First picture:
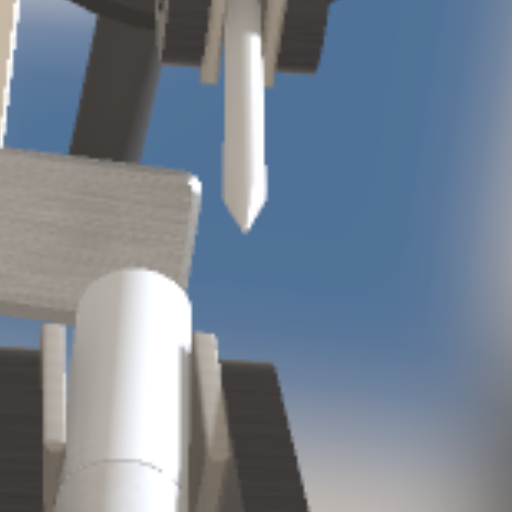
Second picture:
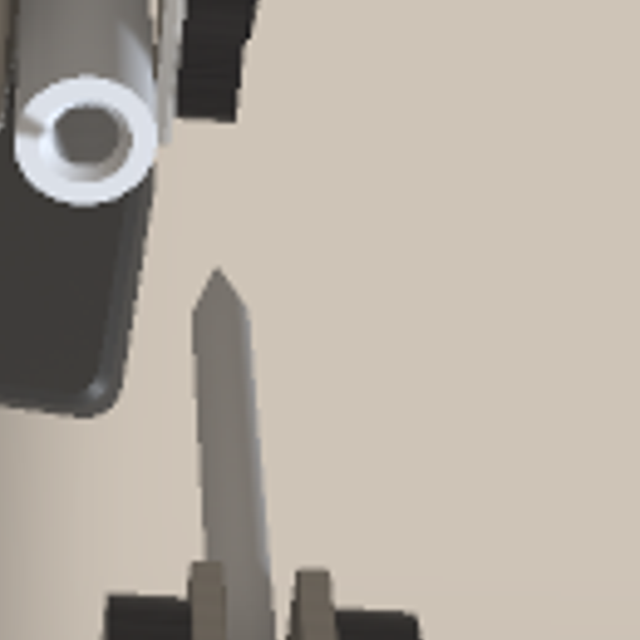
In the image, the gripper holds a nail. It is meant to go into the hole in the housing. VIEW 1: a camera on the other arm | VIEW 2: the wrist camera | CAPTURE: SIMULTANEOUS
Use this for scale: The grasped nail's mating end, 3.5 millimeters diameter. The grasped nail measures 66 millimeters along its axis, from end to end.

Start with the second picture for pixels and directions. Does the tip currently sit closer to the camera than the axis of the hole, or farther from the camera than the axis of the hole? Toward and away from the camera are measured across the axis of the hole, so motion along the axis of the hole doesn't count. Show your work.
Tip at (216, 271), hole at (85, 141)
Gap along the axis ≈ 9.2 mm
Pushed straight in, it lands at (211, 194)
Its miss has a component of 60.9 px farther from the camera
Scale that way ≈ 13.94 px/mm
Offset = 60.9 / 13.94 = 4.4 mm
Answer: Farther
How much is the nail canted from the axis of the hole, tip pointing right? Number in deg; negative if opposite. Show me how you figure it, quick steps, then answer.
Tip at (216, 271)
30 mm back along its center line: (238, 580)
If it were straight, that would be at (239, 572)
The difference has a component of 0.8 px left
At about 19.0 px/mm, that's 0.8 / 19.0 = 0.0 mm
Its back end leans asin(0.0 / 30) = 0° that way
Answer: 0
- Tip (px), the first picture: (245, 229)
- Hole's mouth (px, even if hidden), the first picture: (134, 317)
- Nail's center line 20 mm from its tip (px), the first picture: (243, 111)
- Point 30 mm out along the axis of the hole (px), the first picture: (146, 135)
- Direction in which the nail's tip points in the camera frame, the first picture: [-0.16, 0.62, -0.77]
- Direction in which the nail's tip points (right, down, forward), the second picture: [0.06, -0.68, 0.73]
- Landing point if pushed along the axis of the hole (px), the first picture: (246, 291)
